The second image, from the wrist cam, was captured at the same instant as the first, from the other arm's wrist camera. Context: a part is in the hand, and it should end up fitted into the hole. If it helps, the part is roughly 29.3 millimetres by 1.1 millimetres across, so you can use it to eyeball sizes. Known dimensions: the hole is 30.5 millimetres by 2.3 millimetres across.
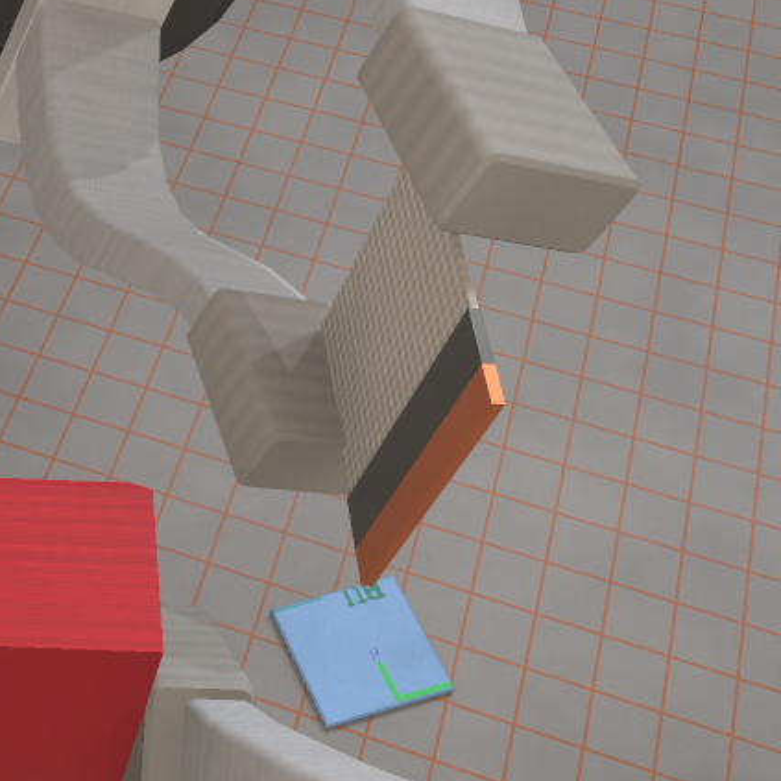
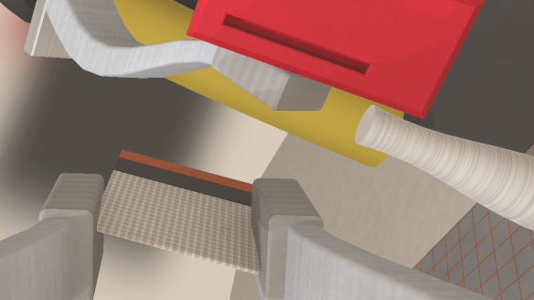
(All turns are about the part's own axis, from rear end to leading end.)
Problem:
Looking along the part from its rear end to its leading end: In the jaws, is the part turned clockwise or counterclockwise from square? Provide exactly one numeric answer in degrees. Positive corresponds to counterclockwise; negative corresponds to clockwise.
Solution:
-12
